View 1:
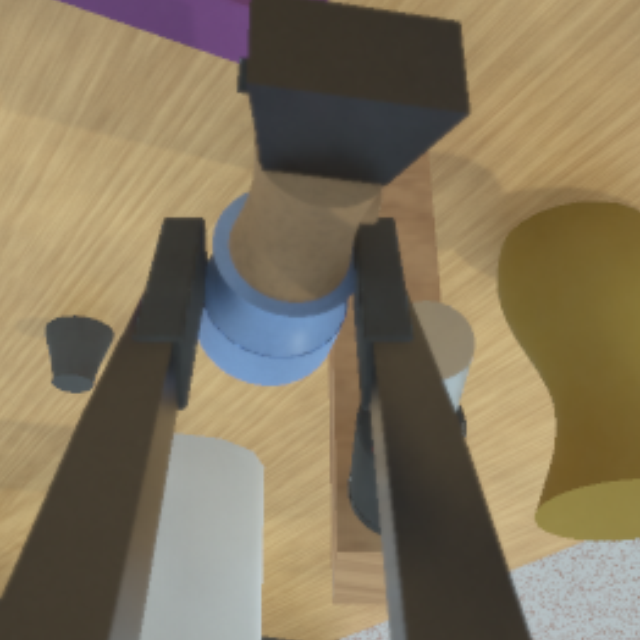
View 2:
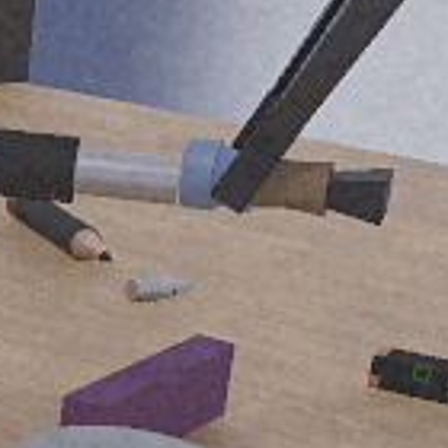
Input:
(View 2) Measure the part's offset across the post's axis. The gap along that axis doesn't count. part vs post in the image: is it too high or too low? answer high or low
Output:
high
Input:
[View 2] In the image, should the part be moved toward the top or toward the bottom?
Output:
Bottom
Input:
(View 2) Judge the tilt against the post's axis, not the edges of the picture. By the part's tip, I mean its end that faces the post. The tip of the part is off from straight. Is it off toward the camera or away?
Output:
away
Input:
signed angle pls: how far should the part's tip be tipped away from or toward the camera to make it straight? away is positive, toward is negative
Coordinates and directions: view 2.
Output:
-11°
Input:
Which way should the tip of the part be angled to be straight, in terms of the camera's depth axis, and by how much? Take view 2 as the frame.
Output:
Toward the camera, 11°
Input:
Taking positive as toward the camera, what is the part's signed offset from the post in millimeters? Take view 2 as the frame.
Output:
-25.2 mm
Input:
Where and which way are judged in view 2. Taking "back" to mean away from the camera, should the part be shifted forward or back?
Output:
forward
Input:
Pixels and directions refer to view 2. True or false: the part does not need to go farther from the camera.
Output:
True
